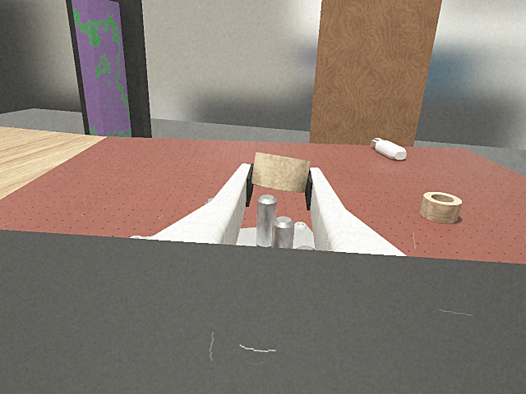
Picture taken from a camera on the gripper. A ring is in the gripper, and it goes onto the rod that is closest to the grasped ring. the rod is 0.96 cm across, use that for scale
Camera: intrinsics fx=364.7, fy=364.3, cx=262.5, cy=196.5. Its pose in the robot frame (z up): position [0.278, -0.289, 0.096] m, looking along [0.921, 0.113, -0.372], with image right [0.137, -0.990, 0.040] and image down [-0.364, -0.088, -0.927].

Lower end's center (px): (277, 187)
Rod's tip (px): (283, 219)
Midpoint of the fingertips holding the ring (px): (279, 178)
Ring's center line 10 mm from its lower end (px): (282, 163)
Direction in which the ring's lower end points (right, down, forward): [-0.17, 0.98, 0.11]
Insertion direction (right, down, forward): [-0.04, 0.93, 0.37]
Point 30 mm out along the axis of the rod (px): (288, 150)
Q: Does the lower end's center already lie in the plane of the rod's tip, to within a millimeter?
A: No
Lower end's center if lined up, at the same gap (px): (286, 187)
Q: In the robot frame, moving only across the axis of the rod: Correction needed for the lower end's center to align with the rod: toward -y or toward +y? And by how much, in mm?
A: -y, 3.3 mm
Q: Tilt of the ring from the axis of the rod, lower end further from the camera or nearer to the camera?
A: Nearer
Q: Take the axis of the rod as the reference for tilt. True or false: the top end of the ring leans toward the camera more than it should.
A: False
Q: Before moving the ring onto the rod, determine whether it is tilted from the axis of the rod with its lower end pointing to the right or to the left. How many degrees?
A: Left, 6.4°
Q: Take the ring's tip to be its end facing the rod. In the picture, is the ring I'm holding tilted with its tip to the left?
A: Yes
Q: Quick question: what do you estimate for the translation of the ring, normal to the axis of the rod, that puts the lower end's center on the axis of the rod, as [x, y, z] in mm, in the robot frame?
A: [1.1, -3.3, 0.0]
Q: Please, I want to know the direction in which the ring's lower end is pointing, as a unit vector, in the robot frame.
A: [-0.28, 0.09, -0.96]
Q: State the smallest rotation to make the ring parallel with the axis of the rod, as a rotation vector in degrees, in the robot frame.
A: [-5, -16, 0]
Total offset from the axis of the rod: 3.5 mm
